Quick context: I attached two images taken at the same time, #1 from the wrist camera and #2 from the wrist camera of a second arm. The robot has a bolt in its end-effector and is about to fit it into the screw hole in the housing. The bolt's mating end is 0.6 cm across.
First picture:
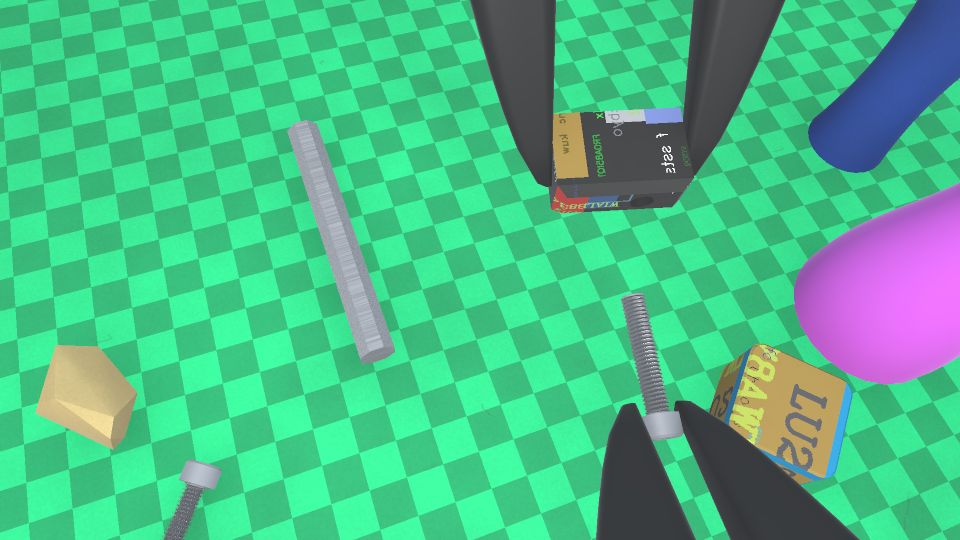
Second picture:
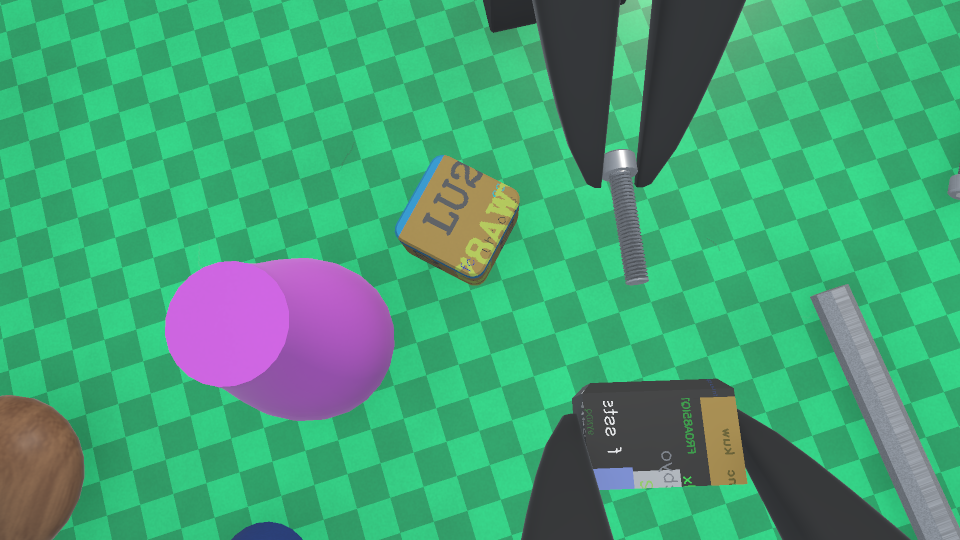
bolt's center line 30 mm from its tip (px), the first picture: (659, 419)
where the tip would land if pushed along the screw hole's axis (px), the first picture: (618, 205)
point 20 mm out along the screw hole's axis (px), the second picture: (617, 301)
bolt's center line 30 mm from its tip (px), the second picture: (619, 171)
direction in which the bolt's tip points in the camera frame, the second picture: [0.09, 0.96, -0.26]
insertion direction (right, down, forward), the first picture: [-0.07, -0.94, 0.33]
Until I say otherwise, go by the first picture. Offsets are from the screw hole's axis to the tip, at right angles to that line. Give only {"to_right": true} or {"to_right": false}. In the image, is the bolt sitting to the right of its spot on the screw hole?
{"to_right": false}
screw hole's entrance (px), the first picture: (641, 201)
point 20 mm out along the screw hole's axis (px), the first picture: (653, 275)
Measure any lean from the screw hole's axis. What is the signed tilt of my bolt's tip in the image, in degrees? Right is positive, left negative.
-3°
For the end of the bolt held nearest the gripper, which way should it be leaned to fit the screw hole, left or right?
left
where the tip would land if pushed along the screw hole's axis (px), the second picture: (648, 383)
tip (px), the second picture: (637, 282)
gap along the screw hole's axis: 25 mm
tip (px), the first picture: (632, 296)
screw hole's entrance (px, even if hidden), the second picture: (625, 383)
